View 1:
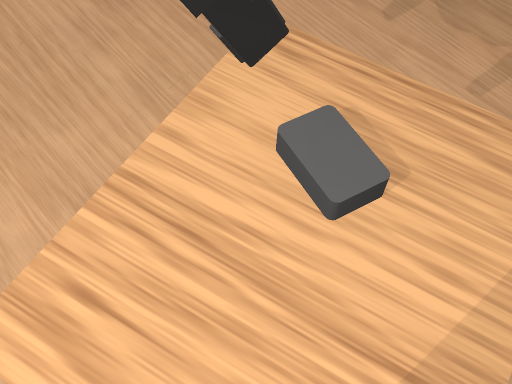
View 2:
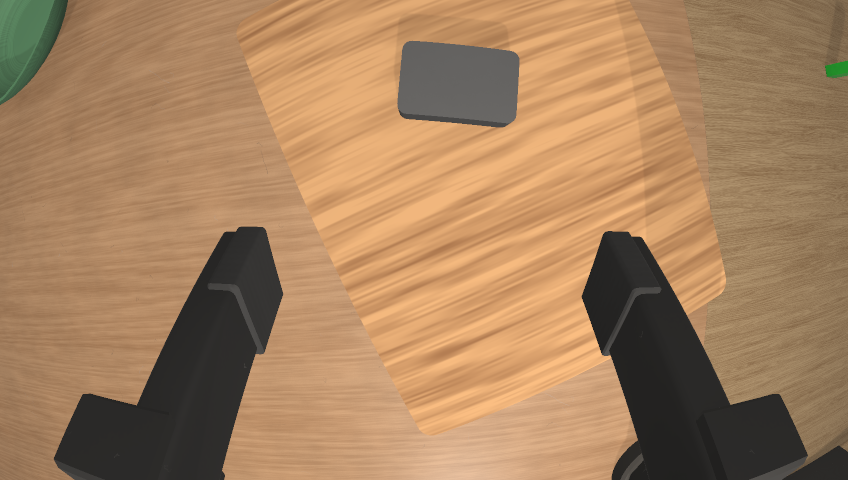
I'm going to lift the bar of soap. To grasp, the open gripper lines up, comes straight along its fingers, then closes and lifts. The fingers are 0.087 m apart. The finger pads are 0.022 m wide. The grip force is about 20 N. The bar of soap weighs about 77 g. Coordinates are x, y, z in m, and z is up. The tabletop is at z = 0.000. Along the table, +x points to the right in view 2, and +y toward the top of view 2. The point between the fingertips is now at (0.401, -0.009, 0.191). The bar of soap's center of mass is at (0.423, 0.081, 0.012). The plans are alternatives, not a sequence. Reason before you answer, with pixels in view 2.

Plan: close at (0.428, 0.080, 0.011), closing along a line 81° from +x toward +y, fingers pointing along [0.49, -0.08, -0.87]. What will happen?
Open fingertips: (455, 146) and (474, 30)
Their height above the table: 0.011 m
Way in: clear.
The fingers overlap it by 0.021 m from their tips.
Width at the pads: 0.053 m
Once gripped, the pads press on it about 5° from head-on.
Weight: about 77 g
Center of mass: (458, 84)
The pads can hold that.
Answer: It's held firmly, and lifts cleanly.

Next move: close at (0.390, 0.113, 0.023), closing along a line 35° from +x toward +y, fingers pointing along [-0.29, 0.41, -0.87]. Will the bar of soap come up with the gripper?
Open fingertips: (357, 72) and (462, 5)
Their height above the table: 0.023 m
Way in: clear.
The fingers overlap it by 0.007 m from their tips.
They meet a corner or a slope.
That's too steep for friction to hold.
Answer: No.
